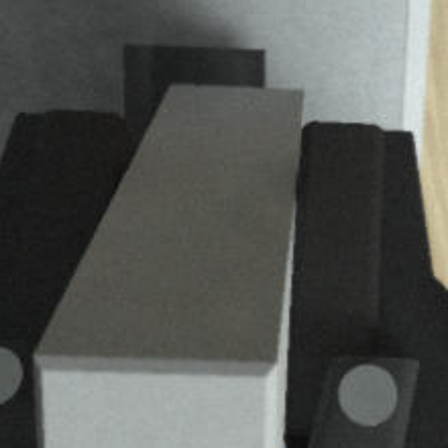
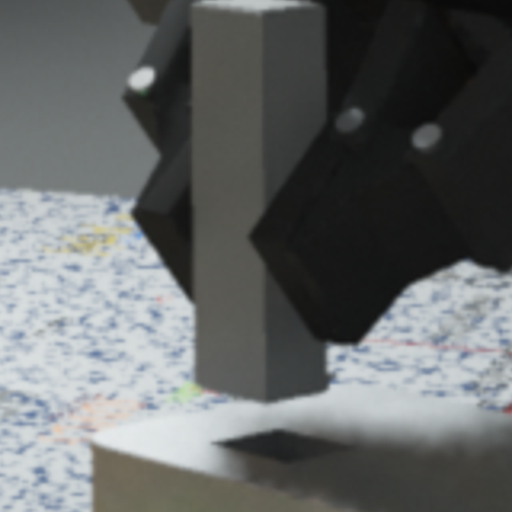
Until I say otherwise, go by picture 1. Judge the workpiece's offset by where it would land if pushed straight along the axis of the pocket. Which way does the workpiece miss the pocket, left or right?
right

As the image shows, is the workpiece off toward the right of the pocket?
Yes
